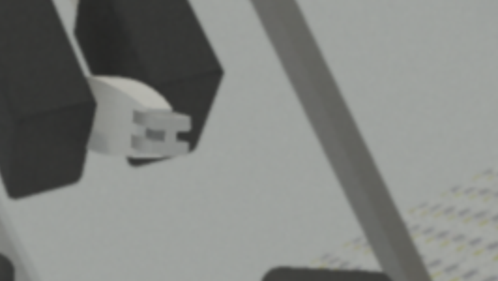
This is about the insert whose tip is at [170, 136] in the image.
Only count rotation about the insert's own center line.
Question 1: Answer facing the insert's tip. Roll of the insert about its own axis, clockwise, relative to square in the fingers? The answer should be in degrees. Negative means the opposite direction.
+16

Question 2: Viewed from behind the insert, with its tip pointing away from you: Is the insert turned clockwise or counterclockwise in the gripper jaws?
counterclockwise

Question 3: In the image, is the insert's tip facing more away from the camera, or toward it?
toward

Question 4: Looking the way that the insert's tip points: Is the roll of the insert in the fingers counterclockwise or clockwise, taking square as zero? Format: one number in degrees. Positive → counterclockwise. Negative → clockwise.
+16

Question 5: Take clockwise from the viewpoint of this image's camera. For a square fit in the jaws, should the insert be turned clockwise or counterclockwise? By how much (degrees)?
counterclockwise, 16 deg
